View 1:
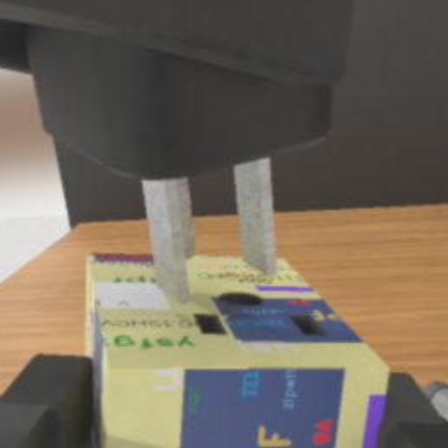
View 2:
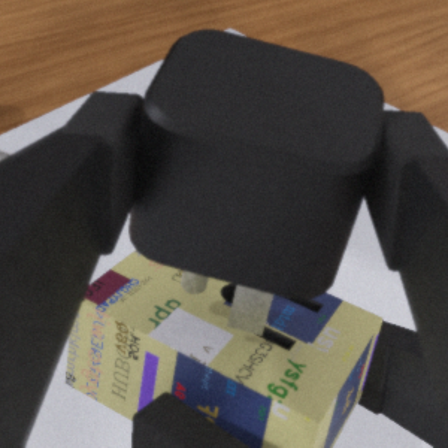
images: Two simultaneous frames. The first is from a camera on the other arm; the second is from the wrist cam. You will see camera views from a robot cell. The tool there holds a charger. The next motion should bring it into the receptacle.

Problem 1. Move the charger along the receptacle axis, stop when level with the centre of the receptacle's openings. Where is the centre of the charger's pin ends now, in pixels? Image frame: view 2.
x=221, y=310
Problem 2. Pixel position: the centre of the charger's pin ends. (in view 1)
x=199, y=270
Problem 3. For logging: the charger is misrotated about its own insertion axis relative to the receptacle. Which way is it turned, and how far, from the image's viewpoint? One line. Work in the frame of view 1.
counterclockwise 18.8 degrees
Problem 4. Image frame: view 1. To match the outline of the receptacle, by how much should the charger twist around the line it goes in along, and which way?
Clockwise, 18.8°.
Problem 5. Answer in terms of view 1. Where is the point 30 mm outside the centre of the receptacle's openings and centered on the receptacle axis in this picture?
x=271, y=72
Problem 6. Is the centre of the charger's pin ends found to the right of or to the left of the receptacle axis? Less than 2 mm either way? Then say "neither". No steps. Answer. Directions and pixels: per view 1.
left
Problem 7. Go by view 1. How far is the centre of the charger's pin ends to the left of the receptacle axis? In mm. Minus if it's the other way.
+7.2
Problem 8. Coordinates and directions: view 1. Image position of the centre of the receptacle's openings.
x=250, y=312
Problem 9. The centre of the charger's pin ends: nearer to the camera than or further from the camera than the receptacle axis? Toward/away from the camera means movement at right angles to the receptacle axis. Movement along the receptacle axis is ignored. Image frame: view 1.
further
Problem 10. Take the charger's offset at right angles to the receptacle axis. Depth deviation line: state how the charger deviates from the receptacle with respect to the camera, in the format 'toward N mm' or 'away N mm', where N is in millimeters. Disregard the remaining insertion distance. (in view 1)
away 4.4 mm
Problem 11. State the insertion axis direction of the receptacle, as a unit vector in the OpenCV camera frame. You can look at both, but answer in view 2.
[-0.18, 0.91, 0.37]
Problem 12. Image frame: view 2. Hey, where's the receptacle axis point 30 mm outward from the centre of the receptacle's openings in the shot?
x=293, y=167
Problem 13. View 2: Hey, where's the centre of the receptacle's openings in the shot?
x=264, y=306
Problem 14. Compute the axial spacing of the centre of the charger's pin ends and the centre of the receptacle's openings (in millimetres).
3.8
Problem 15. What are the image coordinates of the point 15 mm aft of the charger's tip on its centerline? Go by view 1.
x=186, y=160
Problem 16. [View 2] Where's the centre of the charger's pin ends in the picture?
x=224, y=293
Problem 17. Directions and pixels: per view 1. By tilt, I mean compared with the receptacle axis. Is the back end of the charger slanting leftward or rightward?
It slants leftward.
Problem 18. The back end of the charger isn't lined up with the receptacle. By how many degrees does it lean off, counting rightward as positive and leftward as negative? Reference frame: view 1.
-9.2°
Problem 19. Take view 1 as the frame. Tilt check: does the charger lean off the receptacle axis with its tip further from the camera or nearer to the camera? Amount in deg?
8.8° further
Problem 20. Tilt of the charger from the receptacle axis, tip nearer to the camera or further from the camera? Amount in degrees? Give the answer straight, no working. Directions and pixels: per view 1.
8.8° further
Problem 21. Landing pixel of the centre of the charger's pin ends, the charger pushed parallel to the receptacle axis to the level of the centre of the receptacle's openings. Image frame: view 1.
x=197, y=298
